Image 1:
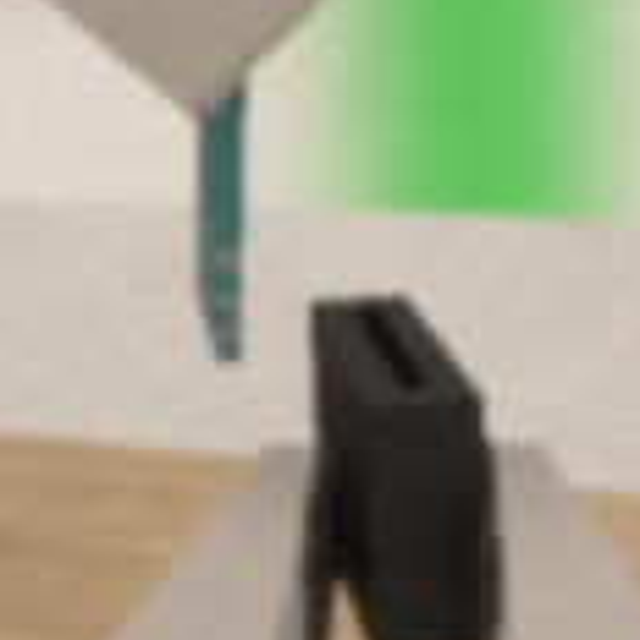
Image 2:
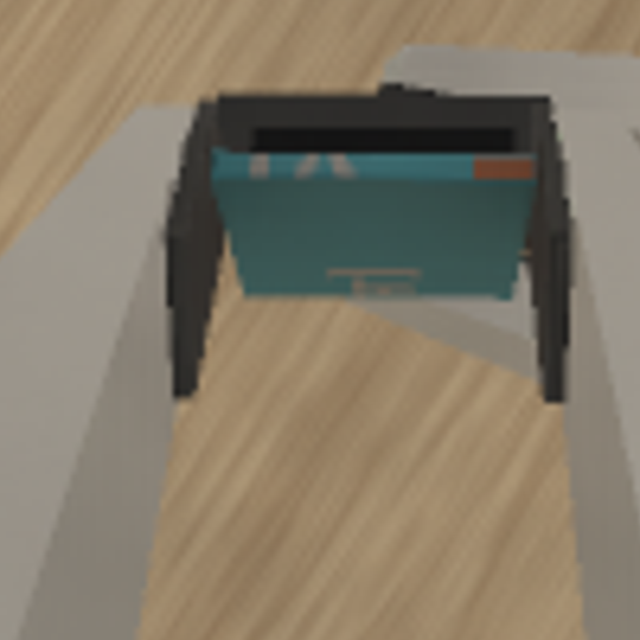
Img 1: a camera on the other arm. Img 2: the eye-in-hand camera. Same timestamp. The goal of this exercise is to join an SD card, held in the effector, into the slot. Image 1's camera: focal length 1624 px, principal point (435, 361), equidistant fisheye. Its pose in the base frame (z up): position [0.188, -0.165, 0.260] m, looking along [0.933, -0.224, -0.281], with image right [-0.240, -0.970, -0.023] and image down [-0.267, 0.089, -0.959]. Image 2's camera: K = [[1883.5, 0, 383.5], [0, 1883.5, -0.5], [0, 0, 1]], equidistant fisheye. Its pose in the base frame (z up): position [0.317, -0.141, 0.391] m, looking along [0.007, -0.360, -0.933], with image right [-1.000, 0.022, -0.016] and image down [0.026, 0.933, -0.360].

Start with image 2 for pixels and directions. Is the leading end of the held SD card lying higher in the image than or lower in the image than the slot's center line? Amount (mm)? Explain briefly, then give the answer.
Leading end at (378, 287), slot at (382, 141)
Gap along the axis ≈ 2.8 mm
Pushed straight in, it lands at (378, 294)
Its miss has a component of 153.1 px down in the image
Scale that way ≈ 10.51 px/mm
Offset = 153.1 / 10.51 = 14.6 mm
Answer: 14.6 mm lower

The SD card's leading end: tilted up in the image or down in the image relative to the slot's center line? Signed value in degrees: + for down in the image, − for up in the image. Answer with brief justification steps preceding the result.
Leading end at (378, 287)
30 mm back along its center line: (373, 175)
If it were straight, that would be at (384, 198)
The difference has a component of 23.7 px up in the image
At about 12.95 px/mm, that's 23.7 / 12.95 = 1.8 mm
Its back end leans asin(1.8 / 30) = 3° that way, so its leading end points down in the image
Answer: 3

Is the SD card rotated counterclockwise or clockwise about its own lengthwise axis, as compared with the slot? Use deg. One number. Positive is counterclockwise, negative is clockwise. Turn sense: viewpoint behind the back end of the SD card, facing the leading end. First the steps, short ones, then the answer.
Across its leading end, its midline runs from (244, 285) to (512, 288)
Matched to the slot, that would run from (244, 287) to (512, 287)
So it's rolled about 1° clockwise
Answer: -1
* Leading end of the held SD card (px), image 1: (216, 324)
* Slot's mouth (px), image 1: (388, 344)
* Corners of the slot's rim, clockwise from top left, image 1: (349, 307), (376, 305), (433, 388), (401, 390)
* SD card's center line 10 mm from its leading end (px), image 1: (217, 208)
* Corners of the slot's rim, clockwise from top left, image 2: (251, 127), (513, 129), (514, 155), (251, 153)
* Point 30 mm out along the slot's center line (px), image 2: (389, 27)
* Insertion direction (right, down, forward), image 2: [-0.02, 0.37, 0.93]
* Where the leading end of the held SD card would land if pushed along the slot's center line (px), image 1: (218, 355)

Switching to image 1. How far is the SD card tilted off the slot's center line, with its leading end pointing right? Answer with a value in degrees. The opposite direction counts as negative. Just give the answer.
-3

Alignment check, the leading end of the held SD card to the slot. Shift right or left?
Right

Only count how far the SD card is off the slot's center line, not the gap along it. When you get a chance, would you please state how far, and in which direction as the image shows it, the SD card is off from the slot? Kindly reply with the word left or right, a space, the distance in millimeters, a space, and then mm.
left 14.5 mm
